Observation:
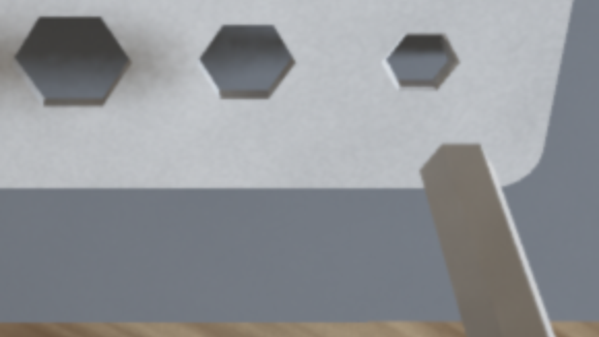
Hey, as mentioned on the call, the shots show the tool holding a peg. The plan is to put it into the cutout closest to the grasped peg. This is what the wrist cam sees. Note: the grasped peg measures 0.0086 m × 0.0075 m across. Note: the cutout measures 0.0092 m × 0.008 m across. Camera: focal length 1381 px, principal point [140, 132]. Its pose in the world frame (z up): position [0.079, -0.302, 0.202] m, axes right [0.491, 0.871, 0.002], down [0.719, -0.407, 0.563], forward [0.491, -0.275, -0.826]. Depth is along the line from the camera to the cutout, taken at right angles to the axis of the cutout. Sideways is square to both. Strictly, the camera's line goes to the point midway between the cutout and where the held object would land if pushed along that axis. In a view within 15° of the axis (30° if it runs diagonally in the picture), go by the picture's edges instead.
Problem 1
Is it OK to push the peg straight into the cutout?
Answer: Yes. It's lined up and straight, so push it straight in.
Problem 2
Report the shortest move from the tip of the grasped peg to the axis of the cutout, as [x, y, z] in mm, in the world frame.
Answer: [0.2, -0.1, 0.0]
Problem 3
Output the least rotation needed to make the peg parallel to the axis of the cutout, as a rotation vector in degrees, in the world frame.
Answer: [0, 0, 0]
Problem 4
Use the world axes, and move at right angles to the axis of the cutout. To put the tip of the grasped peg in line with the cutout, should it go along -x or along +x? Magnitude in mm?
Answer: 0 mm
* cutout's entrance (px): [420, 62]
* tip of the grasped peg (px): [456, 170]
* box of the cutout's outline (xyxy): [387, 35, 454, 88]
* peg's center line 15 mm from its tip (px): [483, 253]
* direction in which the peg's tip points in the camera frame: [0.00, -0.56, 0.83]
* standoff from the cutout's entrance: 24 mm
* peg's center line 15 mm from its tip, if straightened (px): [484, 253]
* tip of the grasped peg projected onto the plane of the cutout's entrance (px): [421, 60]
